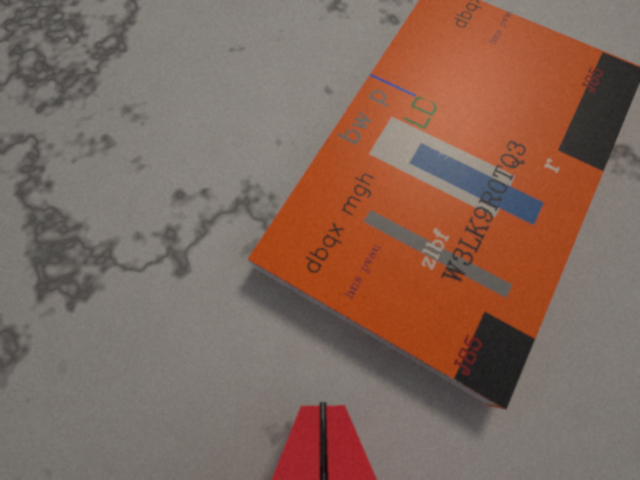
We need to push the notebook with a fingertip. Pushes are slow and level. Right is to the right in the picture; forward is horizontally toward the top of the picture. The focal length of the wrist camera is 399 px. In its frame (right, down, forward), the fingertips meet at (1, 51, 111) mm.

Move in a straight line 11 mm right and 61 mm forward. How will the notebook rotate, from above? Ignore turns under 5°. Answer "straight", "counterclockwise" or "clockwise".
clockwise

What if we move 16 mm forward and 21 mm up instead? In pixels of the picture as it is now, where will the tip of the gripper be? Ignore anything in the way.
(323, 359)

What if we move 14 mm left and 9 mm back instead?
(271, 457)
